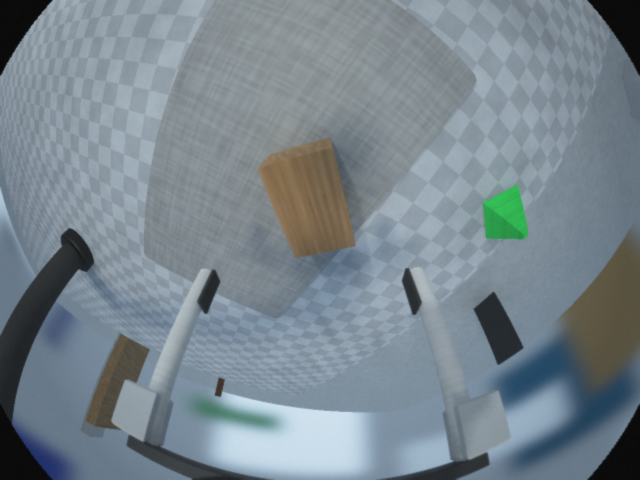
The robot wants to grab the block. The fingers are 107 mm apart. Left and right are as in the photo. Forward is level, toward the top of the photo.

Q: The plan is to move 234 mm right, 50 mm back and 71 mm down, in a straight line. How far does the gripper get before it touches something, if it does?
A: All the way

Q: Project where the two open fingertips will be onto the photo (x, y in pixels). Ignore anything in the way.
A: (476, 258) and (530, 254)
